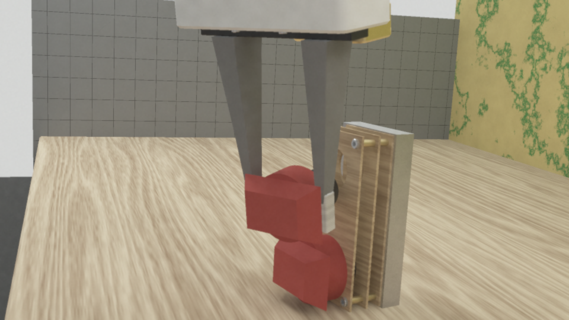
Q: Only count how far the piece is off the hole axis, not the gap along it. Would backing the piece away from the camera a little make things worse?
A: Yes
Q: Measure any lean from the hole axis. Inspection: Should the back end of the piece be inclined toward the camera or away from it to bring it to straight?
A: The back end should be inclined 20° away from the camera.
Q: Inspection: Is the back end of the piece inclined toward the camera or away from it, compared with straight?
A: The back end is inclined 20° toward the camera.
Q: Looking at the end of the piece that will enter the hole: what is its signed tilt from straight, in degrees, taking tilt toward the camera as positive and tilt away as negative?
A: -20°
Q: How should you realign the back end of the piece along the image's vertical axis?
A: Tilt it up
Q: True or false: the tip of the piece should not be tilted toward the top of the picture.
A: True
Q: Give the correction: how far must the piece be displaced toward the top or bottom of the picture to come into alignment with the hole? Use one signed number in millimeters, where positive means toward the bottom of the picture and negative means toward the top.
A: -12.3 mm
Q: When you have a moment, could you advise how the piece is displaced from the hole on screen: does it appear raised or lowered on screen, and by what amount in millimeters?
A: Lowered, 12.3 mm
